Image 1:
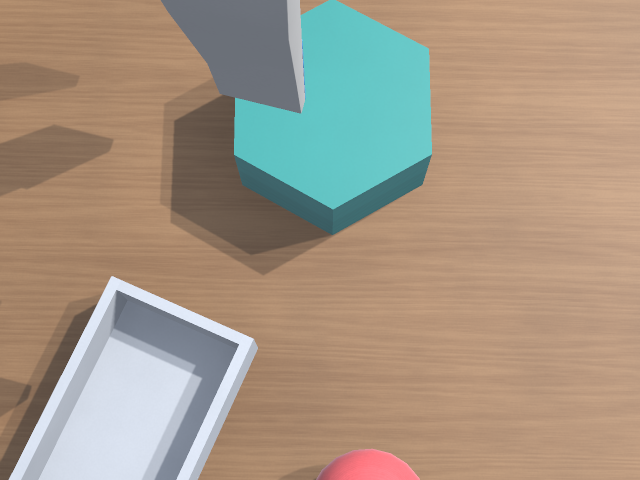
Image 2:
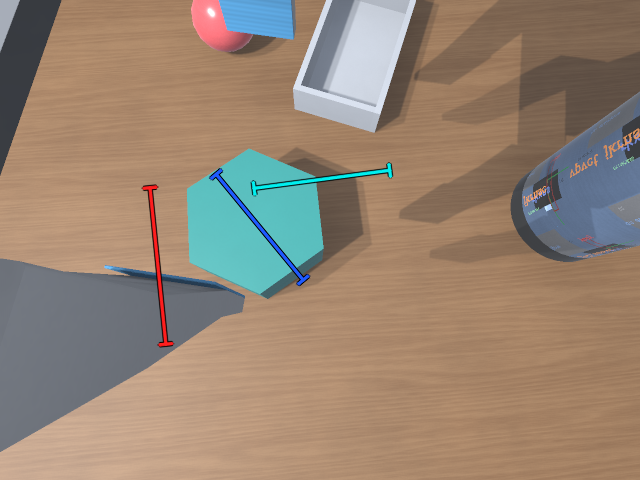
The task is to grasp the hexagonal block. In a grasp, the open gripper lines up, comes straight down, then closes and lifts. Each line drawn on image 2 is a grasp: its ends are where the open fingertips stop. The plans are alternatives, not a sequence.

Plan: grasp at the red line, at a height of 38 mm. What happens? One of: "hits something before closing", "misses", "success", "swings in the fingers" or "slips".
misses

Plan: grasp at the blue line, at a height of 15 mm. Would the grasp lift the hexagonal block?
Yes.
